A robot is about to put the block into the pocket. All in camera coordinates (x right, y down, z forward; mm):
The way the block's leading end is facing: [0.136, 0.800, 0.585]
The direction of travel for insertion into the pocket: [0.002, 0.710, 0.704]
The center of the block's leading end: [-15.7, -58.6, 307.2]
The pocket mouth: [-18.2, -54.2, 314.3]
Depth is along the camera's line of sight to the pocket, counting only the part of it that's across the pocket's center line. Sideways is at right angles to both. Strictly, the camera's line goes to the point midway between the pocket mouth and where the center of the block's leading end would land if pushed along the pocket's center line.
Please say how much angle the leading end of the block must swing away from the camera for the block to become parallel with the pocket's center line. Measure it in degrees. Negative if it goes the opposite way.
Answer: 9
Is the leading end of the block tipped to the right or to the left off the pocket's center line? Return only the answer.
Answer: right
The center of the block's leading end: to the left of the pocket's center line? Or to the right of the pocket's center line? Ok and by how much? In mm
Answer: right, 2 mm
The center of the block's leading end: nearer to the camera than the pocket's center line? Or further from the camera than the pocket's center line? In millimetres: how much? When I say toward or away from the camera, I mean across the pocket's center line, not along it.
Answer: nearer, 2 mm
